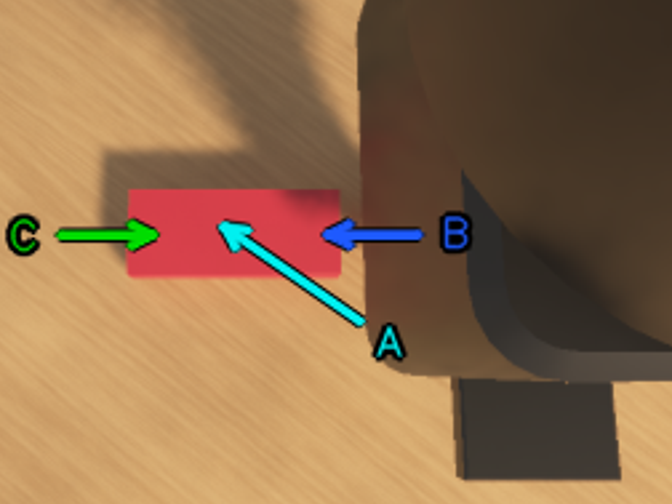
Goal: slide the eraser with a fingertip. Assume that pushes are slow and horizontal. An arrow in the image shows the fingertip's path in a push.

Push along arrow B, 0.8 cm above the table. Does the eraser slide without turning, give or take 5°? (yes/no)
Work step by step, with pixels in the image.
The push goes from (418, 234) to (328, 234).
In the image, it goes mostly left.
The center of mass is at (234, 235).
The push's line passes through the center of mass.
Pushing left, through the center of mass, slides it with almost no turn.
Answer: yes
